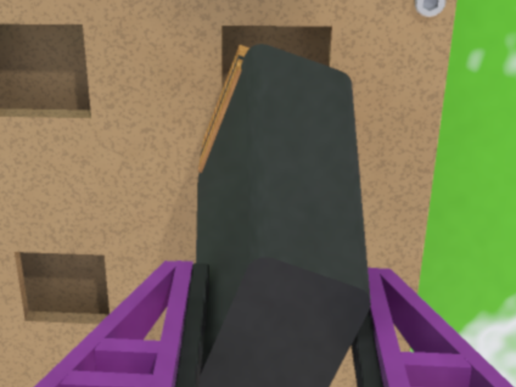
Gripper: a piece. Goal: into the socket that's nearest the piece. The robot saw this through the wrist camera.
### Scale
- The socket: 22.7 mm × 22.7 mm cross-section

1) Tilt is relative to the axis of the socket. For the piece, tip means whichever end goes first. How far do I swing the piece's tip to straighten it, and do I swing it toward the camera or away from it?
6.7°, toward the camera

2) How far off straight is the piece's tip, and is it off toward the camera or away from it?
6.7°, away from the camera

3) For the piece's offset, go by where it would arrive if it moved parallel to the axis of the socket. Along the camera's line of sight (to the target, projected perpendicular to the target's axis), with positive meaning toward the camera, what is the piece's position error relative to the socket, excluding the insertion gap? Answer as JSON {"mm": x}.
{"mm": -1.7}

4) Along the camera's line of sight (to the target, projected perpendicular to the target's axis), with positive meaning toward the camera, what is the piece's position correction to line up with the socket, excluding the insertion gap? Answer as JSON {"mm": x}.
{"mm": 1.7}

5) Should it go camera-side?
Yes.

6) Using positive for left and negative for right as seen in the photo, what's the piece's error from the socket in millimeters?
+0.8 mm

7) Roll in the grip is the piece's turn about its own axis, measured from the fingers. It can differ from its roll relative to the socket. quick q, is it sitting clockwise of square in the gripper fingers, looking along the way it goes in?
yes

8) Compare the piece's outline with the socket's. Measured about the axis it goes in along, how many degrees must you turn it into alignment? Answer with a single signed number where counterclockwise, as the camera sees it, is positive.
+19.8 degrees
